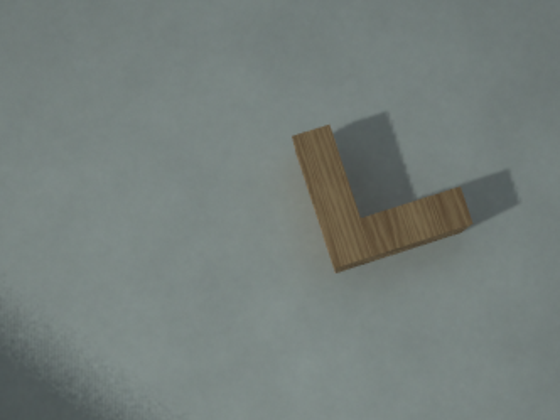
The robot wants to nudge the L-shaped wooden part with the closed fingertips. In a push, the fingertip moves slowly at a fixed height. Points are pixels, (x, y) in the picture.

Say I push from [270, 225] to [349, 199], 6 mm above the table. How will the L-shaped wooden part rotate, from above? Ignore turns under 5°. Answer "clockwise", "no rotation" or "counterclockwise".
clockwise
